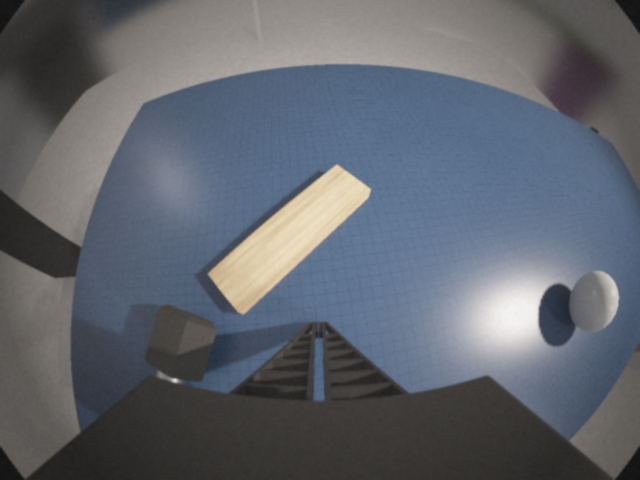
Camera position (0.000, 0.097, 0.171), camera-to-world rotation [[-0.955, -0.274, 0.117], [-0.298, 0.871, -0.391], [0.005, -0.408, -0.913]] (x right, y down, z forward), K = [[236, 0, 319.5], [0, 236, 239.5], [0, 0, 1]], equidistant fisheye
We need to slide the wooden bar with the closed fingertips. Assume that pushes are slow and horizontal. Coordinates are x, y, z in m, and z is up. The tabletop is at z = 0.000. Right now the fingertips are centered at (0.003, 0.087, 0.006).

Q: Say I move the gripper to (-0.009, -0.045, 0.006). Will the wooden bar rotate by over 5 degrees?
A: No

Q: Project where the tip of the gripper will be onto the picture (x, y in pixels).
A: (375, 180)
